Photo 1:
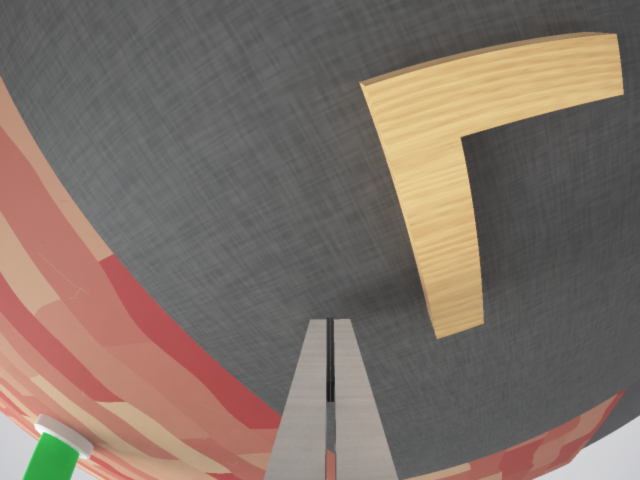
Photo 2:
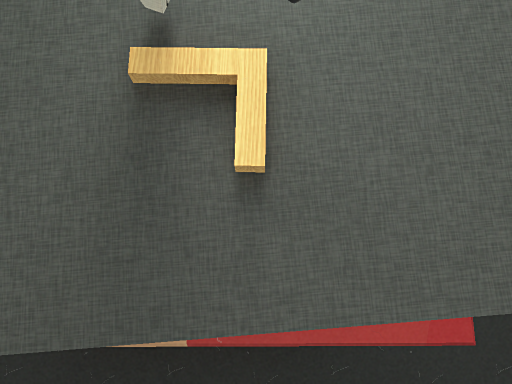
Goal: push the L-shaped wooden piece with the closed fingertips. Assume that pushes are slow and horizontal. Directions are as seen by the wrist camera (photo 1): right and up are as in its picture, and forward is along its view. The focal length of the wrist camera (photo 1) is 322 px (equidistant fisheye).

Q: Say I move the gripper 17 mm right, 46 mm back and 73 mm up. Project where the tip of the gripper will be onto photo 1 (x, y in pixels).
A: (396, 104)

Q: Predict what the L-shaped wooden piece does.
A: It slides, and turns clockwise by about 10° (seen from above).

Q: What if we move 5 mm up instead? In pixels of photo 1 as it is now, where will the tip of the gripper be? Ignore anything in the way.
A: (330, 317)

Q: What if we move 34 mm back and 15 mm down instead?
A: (333, 402)

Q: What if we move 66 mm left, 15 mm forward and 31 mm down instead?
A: (194, 374)

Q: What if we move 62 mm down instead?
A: (328, 451)
